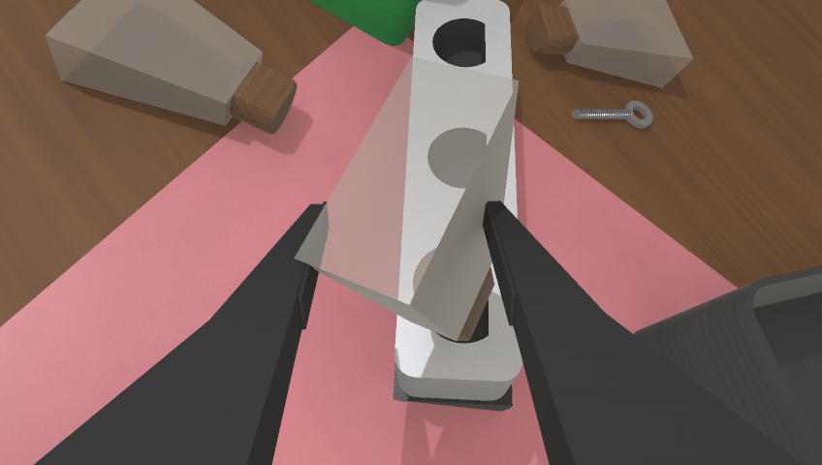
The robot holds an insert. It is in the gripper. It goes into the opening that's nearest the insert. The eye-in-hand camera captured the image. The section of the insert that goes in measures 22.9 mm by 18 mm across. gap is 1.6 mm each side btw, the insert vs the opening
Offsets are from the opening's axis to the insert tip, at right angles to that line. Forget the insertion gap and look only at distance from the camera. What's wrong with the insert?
Too close to the camera.

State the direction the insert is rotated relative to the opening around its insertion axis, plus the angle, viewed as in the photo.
clockwise, 23.2°

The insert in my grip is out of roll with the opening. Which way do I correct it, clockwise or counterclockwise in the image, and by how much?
Counterclockwise, by 23.2°.

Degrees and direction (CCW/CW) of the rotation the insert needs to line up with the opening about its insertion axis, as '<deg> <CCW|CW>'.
23.2 CCW

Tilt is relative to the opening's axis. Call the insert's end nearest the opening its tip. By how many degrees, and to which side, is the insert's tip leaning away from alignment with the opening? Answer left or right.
11.1 degrees, right

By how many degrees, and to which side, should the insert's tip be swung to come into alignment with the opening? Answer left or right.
11.1 degrees, left

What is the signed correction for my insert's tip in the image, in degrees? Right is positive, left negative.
-11.1°
